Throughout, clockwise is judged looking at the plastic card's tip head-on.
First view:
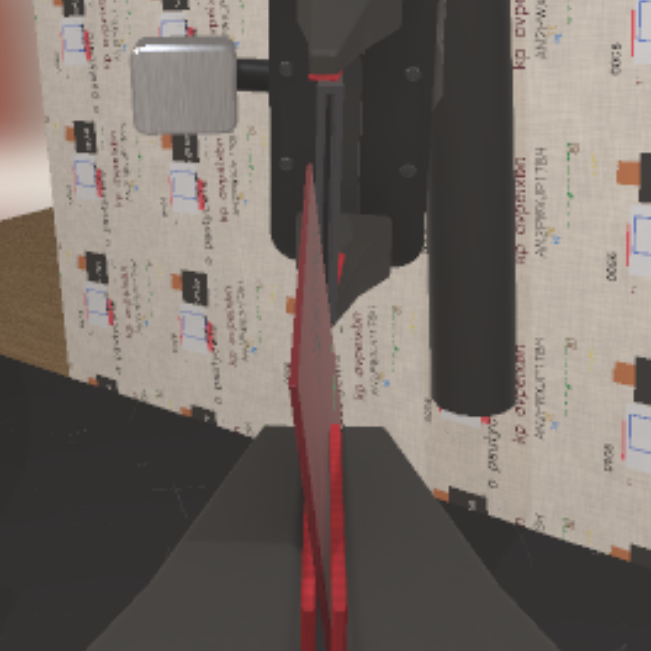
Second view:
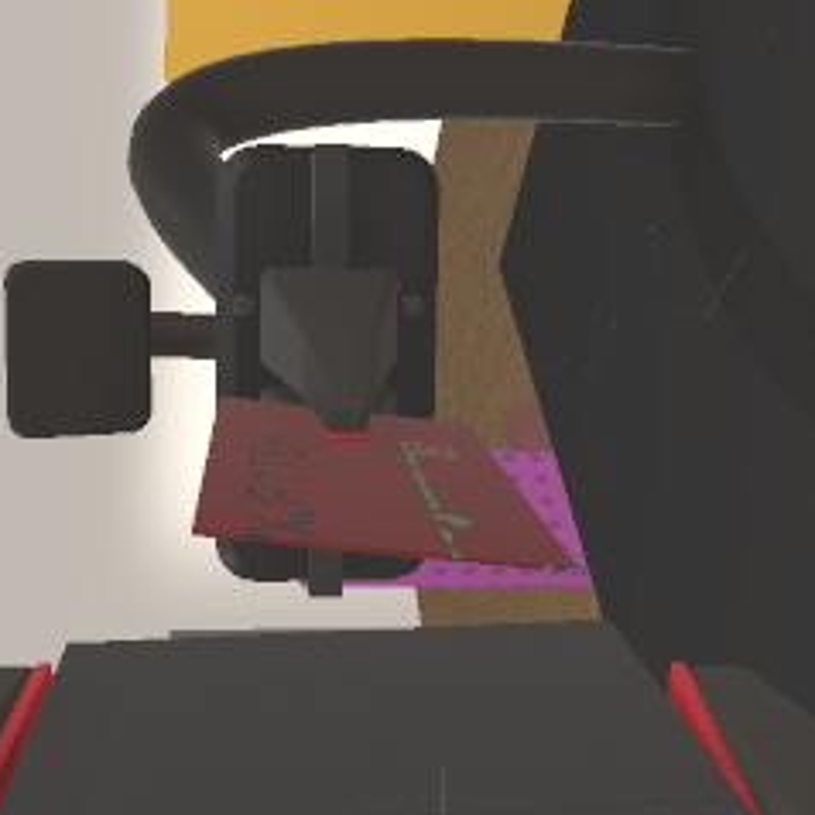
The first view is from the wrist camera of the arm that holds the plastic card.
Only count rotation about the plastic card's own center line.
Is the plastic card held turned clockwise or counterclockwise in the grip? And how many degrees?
7 degrees clockwise

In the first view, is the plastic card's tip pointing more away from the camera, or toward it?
away
